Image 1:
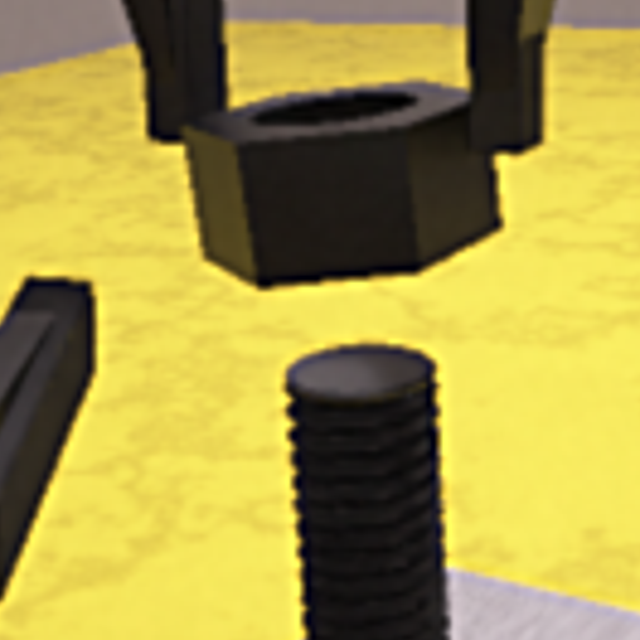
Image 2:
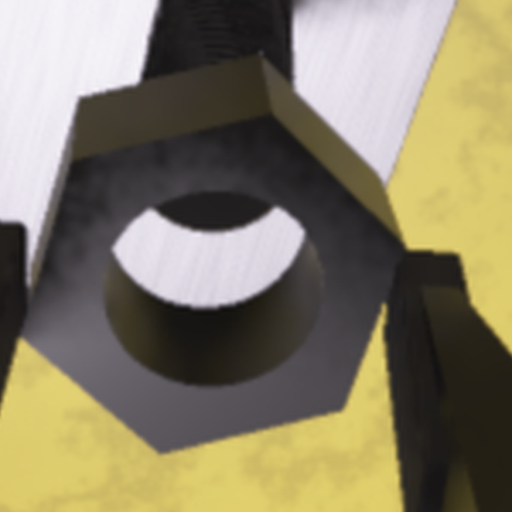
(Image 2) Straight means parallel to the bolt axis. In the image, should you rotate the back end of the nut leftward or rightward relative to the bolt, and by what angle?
Leftward, 4°

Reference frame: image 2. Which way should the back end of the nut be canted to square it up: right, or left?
It should be canted left.
